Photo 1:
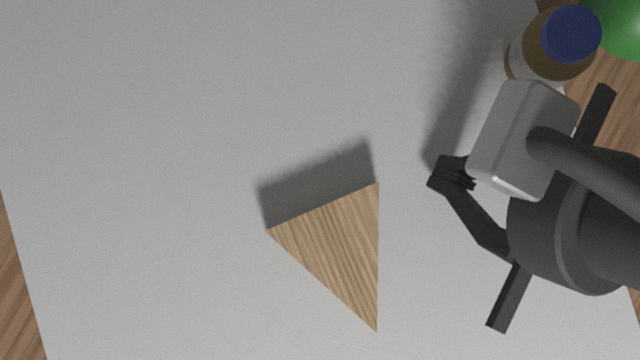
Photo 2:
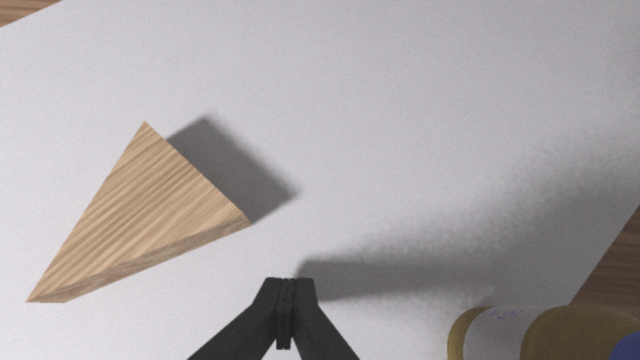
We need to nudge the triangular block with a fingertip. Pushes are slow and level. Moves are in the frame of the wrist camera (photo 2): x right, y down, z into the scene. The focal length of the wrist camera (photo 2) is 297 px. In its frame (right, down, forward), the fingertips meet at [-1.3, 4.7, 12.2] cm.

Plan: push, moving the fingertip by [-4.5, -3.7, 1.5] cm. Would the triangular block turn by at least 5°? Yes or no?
Yes

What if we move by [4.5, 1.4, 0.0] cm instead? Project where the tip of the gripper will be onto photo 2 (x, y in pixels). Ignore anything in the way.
[397, 329]

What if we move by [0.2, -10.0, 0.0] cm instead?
[294, 50]
